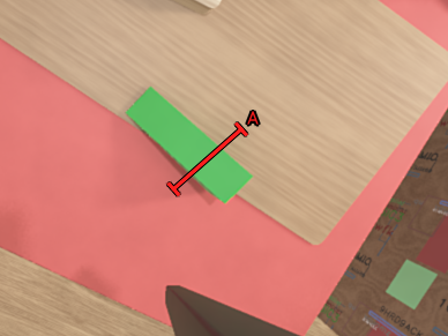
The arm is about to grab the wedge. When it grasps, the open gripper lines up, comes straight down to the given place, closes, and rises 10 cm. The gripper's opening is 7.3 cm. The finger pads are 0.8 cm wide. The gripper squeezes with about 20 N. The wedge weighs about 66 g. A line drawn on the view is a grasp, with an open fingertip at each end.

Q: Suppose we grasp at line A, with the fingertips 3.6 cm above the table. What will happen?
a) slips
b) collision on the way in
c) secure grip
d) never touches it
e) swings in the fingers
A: d
